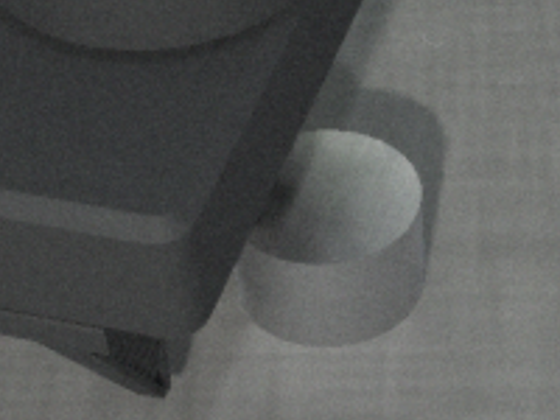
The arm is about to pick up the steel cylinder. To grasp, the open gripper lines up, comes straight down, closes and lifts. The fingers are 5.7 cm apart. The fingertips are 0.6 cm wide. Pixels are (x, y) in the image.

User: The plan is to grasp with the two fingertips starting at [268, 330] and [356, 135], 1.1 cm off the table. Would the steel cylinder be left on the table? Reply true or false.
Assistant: false
